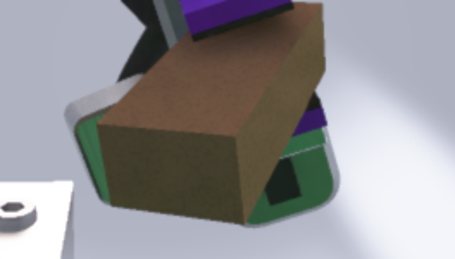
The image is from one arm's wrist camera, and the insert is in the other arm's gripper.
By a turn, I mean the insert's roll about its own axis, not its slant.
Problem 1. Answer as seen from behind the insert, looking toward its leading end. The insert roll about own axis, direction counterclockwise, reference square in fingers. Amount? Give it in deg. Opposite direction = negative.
12
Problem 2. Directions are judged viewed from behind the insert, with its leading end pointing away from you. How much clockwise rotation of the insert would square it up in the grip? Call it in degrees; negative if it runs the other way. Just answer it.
12
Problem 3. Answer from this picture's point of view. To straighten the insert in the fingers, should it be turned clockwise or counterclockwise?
counterclockwise
